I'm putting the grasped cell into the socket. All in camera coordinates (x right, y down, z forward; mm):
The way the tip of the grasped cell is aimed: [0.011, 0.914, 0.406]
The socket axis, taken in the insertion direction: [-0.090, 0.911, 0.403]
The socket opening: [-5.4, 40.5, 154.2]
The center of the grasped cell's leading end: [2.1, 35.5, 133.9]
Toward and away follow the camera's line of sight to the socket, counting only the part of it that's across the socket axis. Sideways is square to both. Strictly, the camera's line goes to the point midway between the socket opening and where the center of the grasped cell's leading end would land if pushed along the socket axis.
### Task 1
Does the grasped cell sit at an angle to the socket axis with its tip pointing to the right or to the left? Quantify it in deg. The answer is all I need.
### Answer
5.8° right
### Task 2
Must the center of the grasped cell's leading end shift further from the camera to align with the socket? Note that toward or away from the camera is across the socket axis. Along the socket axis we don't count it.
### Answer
Yes
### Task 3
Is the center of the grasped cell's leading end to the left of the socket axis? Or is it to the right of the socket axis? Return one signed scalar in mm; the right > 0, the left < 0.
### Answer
7.3
